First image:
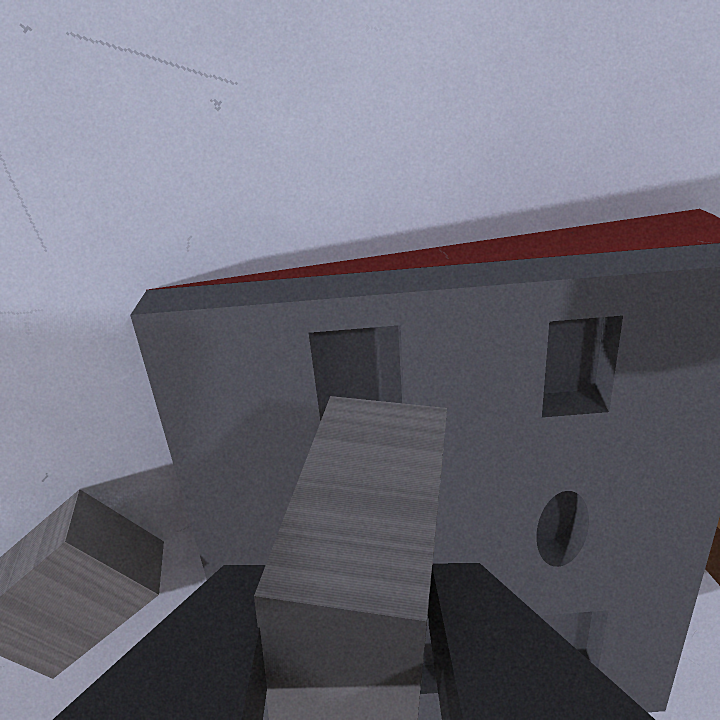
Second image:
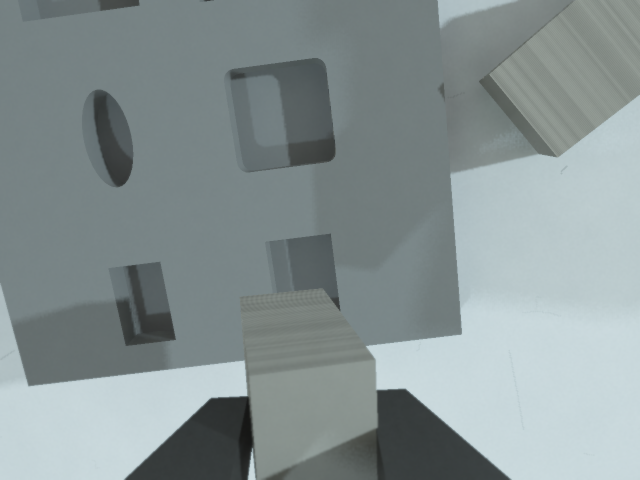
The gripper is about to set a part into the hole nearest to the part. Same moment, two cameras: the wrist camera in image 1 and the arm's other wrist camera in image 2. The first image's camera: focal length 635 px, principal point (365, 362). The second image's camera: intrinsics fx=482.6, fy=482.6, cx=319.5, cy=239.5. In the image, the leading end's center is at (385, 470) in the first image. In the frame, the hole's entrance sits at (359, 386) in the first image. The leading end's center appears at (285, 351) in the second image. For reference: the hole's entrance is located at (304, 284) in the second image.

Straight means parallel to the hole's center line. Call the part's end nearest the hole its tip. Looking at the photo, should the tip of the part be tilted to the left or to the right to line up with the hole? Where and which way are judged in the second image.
To the right.
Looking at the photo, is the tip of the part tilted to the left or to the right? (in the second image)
To the left.
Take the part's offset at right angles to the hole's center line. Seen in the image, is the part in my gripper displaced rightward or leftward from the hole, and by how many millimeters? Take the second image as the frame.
Leftward, 2 mm
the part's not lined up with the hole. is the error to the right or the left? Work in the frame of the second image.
to the left
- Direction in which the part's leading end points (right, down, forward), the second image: [-0.20, -0.17, 0.97]
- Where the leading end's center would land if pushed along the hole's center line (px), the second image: (293, 301)
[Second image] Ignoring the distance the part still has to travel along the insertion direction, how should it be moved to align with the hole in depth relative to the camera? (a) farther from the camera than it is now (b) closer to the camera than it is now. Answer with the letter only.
b
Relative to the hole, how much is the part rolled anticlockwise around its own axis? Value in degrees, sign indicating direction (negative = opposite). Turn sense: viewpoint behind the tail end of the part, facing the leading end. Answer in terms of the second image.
-4.9
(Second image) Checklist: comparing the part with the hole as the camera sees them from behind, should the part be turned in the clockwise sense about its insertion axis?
No
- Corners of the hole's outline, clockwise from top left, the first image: (308, 332), (400, 325), (406, 435), (323, 441)
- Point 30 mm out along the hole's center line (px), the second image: (299, 333)
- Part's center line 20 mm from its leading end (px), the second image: (302, 405)
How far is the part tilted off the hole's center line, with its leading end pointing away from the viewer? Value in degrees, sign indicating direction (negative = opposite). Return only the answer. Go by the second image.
3.0
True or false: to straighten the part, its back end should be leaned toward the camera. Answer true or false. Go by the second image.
false
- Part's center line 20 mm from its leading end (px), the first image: (361, 586)
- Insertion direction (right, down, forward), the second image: [0.00, -0.20, 0.98]
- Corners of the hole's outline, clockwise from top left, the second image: (264, 241), (330, 233), (342, 326), (279, 333)
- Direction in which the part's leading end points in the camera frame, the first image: [0.16, -0.51, 0.85]
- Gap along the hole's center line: 28 mm
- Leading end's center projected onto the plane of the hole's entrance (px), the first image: (376, 366)
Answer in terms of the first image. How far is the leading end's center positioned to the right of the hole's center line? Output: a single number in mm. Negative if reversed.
3
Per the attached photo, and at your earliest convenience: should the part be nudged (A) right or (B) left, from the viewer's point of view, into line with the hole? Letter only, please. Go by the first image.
B
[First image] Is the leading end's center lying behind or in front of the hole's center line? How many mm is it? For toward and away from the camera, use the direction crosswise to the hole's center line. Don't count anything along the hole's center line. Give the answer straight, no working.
4 mm in front
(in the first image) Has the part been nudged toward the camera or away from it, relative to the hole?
Toward it
